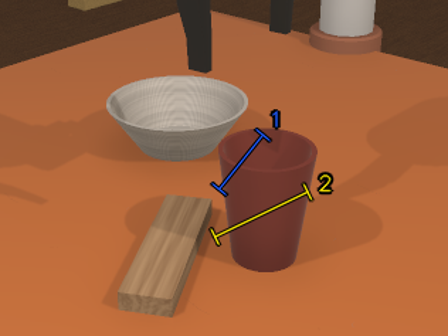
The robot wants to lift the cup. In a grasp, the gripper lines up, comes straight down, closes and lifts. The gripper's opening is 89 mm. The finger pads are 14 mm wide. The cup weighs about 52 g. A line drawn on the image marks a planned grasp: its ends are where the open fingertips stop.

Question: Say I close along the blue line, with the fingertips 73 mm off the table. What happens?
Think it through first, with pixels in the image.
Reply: Open fingertips: (219, 189) and (262, 134)
Way in: clear.
The fingers overlap it by 12 mm from their tips.
Width at the pads: 62 mm
Once gripped, the pads press on it about 20° from head-on.
Weight: about 52 g
Center of mass: (265, 205), 18 mm horizontally from the middle of where it's gripped
The pads can hold that.
Answer: It's held firmly, and lifts cleanly.
